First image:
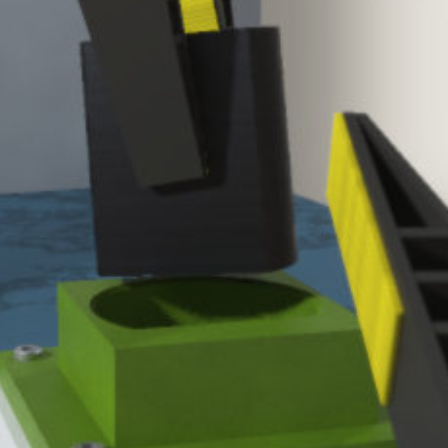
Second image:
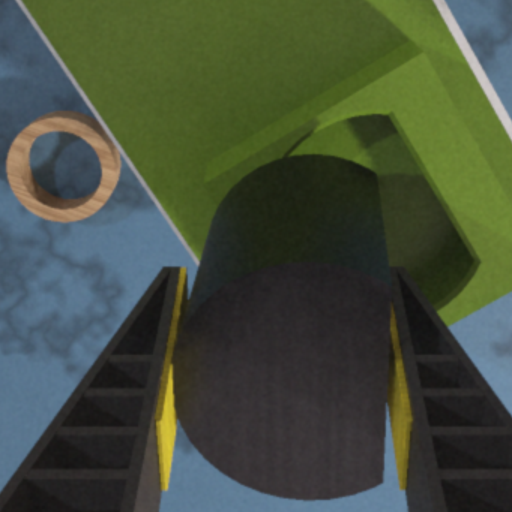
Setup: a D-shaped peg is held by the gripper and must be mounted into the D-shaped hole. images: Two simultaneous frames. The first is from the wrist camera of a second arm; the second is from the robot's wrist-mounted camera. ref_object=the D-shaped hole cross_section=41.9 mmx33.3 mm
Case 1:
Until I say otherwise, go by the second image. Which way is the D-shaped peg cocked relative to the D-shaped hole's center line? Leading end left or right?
Right
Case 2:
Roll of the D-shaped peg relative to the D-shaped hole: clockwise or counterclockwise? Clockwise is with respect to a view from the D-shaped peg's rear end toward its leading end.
Clockwise
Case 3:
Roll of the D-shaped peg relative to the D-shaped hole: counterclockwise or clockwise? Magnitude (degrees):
32 degrees clockwise
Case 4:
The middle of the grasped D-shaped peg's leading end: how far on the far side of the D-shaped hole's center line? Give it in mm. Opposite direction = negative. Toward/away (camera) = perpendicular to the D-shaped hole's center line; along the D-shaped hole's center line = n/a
1.9
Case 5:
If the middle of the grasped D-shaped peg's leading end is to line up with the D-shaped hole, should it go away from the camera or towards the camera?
Towards
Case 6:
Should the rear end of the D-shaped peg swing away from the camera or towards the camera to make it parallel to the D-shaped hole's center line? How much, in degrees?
4 degrees towards
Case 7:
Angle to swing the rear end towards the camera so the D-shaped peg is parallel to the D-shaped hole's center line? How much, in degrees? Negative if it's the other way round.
4
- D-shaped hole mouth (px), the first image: (205,303)
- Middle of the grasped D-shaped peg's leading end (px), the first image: (197,265)
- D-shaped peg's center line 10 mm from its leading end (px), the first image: (193,214)
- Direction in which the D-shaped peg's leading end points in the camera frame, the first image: [0.08, 1.00, -0.03]
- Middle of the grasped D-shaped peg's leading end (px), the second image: (312,254)
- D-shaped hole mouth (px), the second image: (375,223)
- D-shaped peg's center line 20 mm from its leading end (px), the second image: (311,304)
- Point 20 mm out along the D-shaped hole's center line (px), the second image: (387,259)
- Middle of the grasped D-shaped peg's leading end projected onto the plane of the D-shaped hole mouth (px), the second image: (312,247)
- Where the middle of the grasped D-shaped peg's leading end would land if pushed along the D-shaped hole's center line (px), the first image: (197,286)
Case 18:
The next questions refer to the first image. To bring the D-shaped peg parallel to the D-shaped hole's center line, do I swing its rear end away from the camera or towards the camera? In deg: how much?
4 degrees towards
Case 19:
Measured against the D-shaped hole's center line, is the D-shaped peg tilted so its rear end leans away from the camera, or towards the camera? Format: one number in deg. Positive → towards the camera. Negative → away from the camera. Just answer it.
-4
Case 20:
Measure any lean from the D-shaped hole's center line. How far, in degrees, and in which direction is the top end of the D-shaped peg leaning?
4° to the left
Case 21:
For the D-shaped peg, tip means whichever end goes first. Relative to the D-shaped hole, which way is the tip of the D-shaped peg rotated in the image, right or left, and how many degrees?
Right, 4 degrees
